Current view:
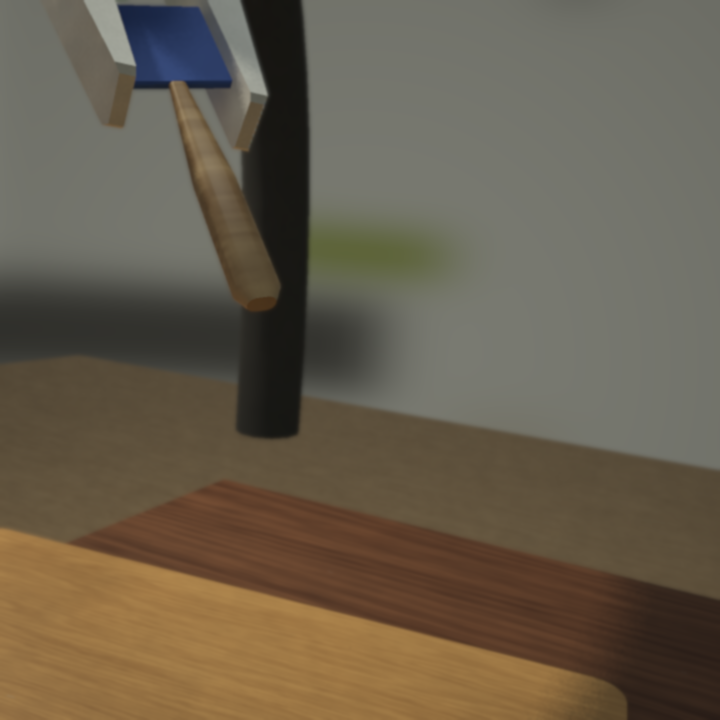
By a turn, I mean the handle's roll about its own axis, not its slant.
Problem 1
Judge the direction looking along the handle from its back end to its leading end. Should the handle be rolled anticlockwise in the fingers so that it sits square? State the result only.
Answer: yes
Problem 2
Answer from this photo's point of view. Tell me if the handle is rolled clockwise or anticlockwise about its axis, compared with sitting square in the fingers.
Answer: anticlockwise
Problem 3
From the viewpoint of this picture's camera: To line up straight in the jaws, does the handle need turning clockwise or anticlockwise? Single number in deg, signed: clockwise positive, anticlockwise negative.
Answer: 13
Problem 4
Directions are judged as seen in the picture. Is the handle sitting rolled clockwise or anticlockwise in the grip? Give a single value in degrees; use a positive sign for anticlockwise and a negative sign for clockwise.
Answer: 13
